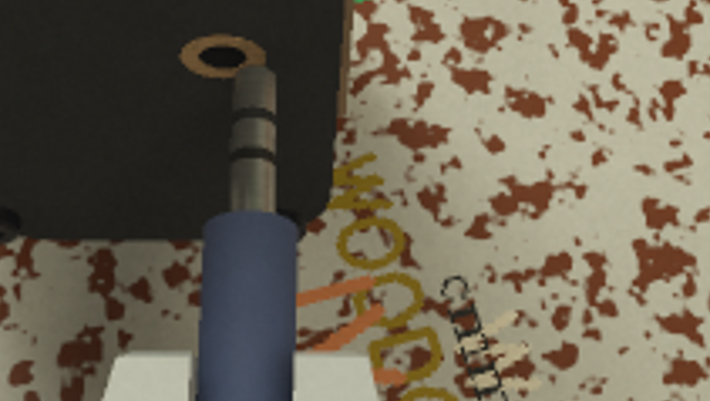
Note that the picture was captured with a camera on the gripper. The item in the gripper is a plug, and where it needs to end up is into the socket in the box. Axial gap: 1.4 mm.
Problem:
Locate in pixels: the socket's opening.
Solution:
(223, 57)

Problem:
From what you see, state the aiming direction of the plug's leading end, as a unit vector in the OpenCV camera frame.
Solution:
[0.00, -0.84, 0.54]

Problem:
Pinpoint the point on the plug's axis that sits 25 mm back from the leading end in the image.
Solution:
(246, 369)

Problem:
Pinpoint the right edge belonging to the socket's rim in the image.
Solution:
(247, 57)

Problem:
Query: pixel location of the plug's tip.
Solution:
(255, 71)

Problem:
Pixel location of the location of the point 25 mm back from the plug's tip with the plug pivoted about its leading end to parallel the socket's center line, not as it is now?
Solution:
(246, 369)

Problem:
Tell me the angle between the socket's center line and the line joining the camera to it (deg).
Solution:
60 degrees
